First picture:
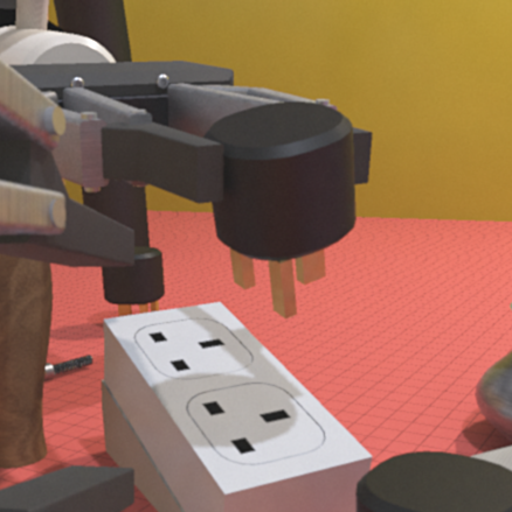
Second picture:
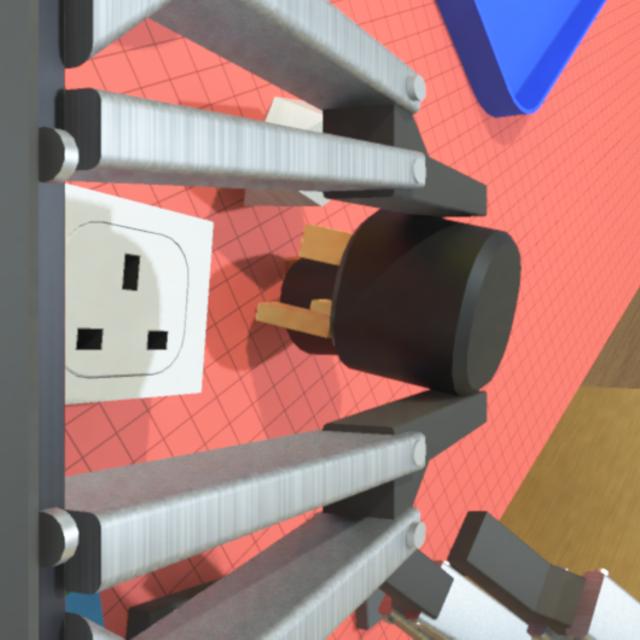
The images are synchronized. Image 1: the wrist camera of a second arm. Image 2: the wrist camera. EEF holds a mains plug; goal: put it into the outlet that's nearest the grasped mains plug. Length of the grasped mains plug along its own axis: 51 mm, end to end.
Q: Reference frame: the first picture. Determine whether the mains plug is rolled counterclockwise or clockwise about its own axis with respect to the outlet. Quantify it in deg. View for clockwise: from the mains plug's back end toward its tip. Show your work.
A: Across its tip, its midline runs from [258, 301] to [322, 275]
Matched to the outlet, that would run from [256, 299] to [324, 276]
So it's rolled about 5° counterclockwise
Answer: 5° counterclockwise
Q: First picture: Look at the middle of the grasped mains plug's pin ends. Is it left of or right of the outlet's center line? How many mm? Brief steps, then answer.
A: Tip at [291, 287], outlet at [254, 420]
Gap along the axis ≈ 46.0 mm
Pushed straight in, it lands at [277, 415]
Its miss has a component of 21.9 px right
Scale that way ≈ 3.09 px/mm
Offset = 21.9 / 3.09 = 7.1 mm
Answer: 7.1 mm right
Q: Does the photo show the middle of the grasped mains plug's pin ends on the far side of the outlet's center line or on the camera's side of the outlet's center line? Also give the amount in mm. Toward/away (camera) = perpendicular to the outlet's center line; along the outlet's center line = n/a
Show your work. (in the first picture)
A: The first picture: tip at [291, 287], outlet at [254, 420]
The second picture: tip at [299, 270], outlet at [128, 301]
Let g be the gap along the axis, d the offset away from the first picture's camera, and s the offset to the right in the first picture
s ≈ 7.1 mm
In the first picture it looks 40.5 mm out along the axis: 0.83 g + 0.56 d - 0.01 s = 40.5
In the second picture it looks 34.9 mm out along the axis: 0.76 g - 0.55 d + 0.36 s = 34.9
Solving: g = 45.8 mm, d = 4.5 mm
Answer: 4.5 mm to the far side
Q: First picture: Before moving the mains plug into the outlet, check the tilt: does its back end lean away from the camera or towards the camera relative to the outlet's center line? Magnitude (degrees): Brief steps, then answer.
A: If it were straight, the mains plug would be seen about 65° from end-on
It's seen about 60° from end-on
Its back end leans 65 - 60 = 5° towards the camera, so its tip points away from the camera
Answer: 5° towards
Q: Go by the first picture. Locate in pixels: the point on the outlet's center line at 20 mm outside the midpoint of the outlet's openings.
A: [259, 367]
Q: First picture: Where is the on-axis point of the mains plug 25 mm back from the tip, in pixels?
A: [284, 211]
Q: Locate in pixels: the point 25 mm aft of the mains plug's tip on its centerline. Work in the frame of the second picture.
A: [393, 292]
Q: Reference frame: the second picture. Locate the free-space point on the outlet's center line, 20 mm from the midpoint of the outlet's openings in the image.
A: [200, 303]
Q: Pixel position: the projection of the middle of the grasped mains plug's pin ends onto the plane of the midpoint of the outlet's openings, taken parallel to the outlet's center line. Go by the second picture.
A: [130, 268]
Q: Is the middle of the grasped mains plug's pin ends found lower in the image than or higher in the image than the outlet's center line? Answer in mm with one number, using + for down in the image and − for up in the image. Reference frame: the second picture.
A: -8.4
